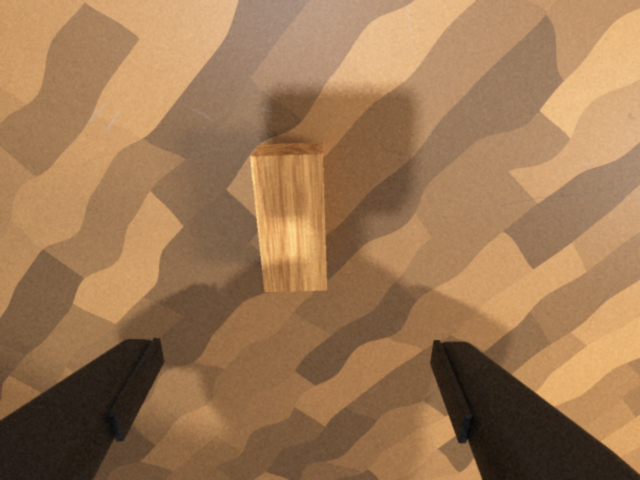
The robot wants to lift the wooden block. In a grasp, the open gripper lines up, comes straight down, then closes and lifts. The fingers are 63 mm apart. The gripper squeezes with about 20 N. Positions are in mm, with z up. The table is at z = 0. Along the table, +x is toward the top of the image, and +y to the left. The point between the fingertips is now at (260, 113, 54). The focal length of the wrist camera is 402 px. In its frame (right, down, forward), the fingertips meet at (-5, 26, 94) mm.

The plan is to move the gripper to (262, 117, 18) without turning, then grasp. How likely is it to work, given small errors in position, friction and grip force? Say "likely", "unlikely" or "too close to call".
too close to call

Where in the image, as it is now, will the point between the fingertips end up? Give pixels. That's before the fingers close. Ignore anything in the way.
(289, 268)

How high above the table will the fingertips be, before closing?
18 mm
